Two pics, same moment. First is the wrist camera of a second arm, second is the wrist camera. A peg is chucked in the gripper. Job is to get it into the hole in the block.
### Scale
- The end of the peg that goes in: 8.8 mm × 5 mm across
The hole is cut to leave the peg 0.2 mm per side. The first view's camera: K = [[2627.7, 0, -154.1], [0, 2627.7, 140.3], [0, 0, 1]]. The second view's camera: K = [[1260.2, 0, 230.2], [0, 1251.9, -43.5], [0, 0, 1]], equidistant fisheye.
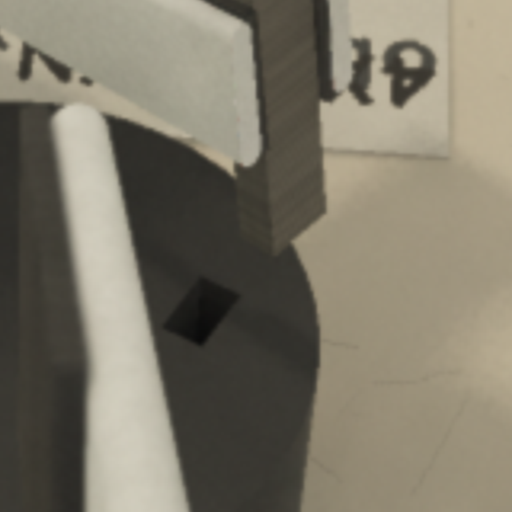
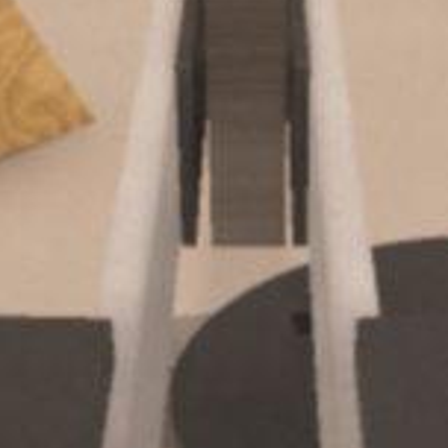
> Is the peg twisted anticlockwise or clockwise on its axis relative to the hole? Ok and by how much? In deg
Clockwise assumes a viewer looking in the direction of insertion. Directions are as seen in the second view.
13° clockwise
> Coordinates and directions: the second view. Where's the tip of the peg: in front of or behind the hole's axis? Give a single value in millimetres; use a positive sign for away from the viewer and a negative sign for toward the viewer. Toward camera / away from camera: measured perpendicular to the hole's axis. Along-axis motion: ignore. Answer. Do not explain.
3
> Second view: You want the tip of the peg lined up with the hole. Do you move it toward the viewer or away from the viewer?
Toward
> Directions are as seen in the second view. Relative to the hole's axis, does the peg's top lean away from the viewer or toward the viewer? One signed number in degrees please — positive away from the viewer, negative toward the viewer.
-8
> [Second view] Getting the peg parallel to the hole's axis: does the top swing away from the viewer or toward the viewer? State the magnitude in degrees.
8° away
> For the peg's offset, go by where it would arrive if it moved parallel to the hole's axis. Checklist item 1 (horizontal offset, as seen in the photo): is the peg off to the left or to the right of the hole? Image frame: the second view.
Left
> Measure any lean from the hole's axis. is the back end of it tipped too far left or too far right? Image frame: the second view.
right
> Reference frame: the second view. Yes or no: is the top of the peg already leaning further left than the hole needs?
no
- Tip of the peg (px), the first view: x=283, y=224
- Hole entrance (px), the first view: x=201, y=311
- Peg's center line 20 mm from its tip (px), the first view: x=272, y=93
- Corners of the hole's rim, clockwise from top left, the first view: x=200, y=275, x=241, y=295, x=201, y=347, x=160, y=327
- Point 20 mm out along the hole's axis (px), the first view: x=210, y=194
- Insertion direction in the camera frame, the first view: [0.05, 0.69, 0.73]
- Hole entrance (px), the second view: x=330, y=318
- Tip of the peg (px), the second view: x=248, y=236
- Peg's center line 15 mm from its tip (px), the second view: x=247, y=126
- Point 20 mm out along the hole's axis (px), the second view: x=326, y=167
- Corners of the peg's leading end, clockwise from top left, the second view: x=212, y=225, x=284, y=224, x=285, y=247, x=210, y=247
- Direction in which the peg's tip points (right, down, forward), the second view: [0.02, 0.94, 0.35]
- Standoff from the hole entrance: 10 mm
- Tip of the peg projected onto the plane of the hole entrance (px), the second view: x=252, y=309
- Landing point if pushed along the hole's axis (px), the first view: x=277, y=282
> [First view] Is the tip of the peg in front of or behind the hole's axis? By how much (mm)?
5 mm behind
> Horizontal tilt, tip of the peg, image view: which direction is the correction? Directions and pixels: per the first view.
Left
